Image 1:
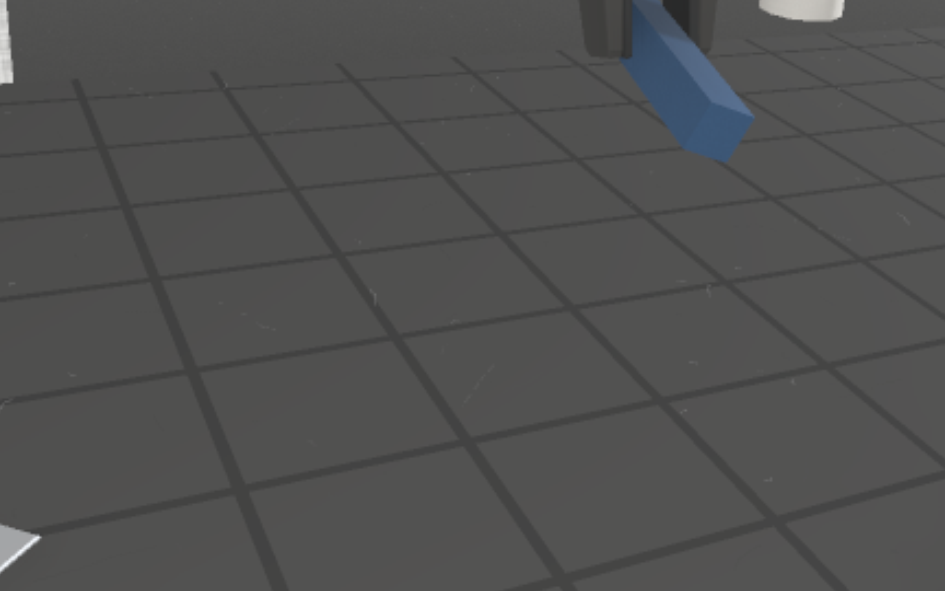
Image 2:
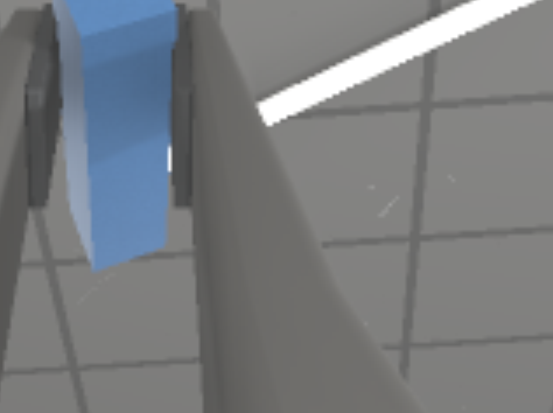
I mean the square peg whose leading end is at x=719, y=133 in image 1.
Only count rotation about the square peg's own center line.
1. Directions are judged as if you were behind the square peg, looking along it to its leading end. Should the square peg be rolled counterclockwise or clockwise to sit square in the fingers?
Clockwise
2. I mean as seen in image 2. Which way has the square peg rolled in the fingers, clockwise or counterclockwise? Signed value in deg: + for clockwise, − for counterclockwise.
-21
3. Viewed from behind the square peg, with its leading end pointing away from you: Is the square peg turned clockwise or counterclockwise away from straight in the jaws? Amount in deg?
Counterclockwise, 21 degrees
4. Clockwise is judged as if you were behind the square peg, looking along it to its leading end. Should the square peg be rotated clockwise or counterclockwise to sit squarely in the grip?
Clockwise
